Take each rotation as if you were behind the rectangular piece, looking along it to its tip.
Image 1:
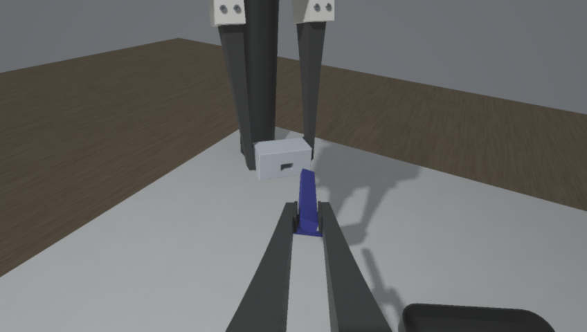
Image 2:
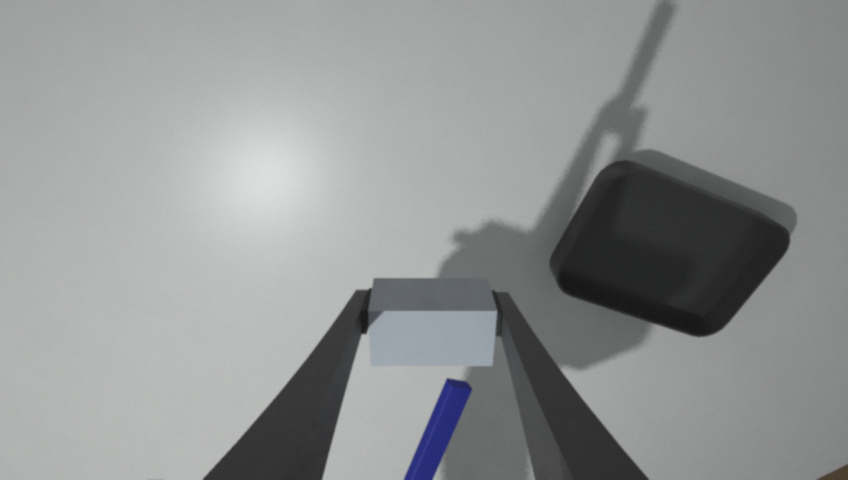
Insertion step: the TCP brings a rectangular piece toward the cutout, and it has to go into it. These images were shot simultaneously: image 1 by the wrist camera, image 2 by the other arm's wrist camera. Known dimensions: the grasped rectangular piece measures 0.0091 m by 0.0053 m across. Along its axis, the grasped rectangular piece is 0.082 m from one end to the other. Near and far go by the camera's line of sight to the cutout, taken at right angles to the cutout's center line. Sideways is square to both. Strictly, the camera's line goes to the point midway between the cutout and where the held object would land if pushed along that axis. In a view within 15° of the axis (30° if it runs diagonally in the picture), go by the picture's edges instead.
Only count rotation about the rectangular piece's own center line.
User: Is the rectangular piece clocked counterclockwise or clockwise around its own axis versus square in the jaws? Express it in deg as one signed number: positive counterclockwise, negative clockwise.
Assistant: -19
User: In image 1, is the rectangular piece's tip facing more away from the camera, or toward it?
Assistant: Away
